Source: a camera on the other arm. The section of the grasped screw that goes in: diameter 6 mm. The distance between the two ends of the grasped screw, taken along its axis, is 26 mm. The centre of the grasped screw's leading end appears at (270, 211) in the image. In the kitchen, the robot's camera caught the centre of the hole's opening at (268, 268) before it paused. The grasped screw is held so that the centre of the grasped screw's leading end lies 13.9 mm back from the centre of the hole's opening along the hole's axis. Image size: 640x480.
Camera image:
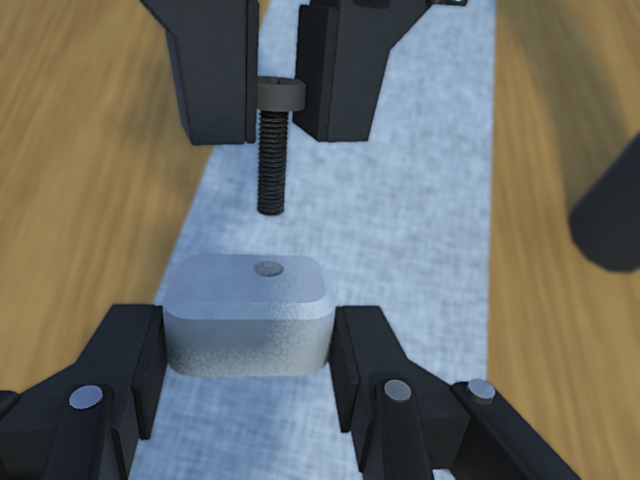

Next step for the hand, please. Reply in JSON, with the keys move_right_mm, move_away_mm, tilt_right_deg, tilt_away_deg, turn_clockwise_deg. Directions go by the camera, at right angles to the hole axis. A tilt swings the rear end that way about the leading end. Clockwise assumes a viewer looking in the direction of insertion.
{"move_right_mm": 0.1, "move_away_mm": -0.2, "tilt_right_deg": 0, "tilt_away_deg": 0, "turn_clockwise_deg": 0}
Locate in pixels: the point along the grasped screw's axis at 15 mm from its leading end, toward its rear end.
(273, 140)
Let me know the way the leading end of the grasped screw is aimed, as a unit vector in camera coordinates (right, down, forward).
[-0.08, 0.89, 0.45]
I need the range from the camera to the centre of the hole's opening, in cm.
10.3 cm
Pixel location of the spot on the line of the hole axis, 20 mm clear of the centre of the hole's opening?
(272, 183)
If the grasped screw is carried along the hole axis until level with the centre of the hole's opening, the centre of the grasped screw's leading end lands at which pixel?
(268, 268)
